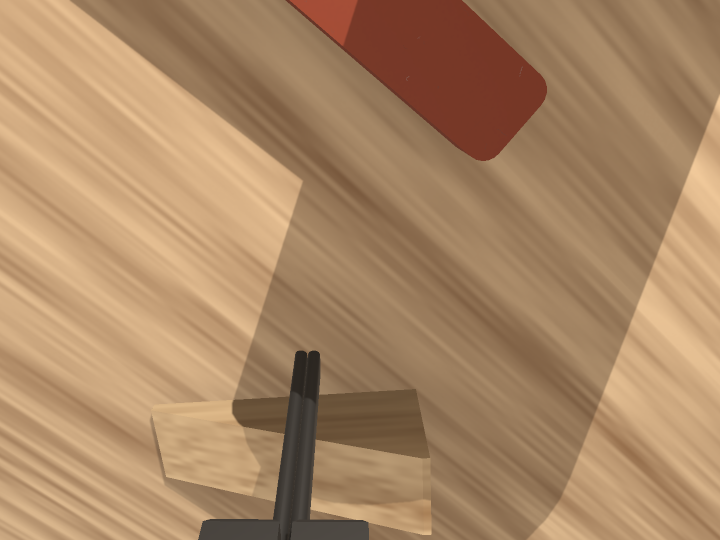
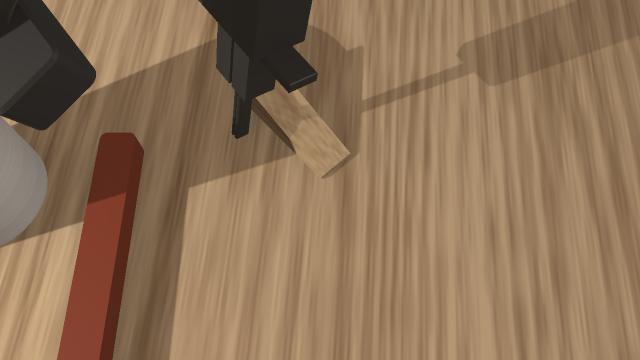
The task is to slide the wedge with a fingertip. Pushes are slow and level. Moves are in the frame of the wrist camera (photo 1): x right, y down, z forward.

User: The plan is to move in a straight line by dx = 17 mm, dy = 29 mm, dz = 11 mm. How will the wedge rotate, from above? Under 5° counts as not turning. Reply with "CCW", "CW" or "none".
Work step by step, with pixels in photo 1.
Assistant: The push goes from (308, 362) to (374, 460).
In photo 1, it goes mostly down.
The center of mass is at (322, 451). Projected to the push's height, it's at (321, 469).
The push's line passes right of the center of mass.
Pushing down, right of the center of mass, turns it clockwise.
Answer: CW

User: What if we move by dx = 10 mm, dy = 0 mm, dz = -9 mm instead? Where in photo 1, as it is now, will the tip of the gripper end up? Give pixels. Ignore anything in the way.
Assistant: (344, 368)

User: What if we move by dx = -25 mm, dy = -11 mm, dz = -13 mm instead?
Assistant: (197, 322)

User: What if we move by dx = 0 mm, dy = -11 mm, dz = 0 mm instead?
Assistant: (308, 321)

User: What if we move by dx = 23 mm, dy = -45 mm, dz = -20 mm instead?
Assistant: (401, 174)

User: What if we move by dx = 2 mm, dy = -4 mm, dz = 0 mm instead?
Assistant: (316, 345)
